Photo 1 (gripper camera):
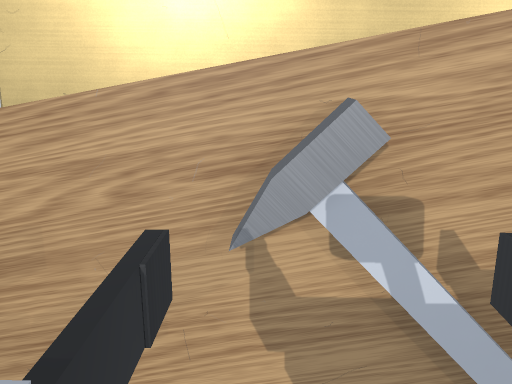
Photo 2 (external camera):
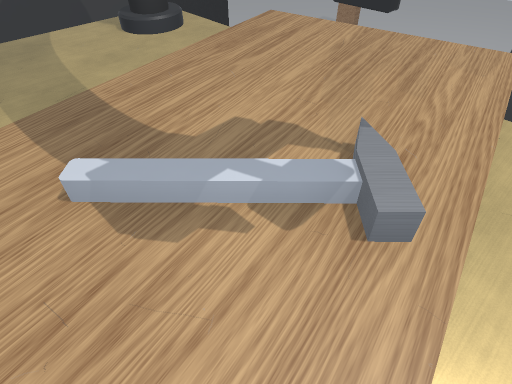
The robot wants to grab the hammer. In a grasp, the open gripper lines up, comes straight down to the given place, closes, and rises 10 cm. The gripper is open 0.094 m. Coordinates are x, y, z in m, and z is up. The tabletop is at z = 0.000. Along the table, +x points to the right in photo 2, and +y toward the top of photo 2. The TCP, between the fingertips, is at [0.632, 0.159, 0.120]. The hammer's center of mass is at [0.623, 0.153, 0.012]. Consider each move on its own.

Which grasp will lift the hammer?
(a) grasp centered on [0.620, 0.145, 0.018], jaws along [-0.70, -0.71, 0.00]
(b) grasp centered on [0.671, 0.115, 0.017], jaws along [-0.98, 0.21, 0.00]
(a)
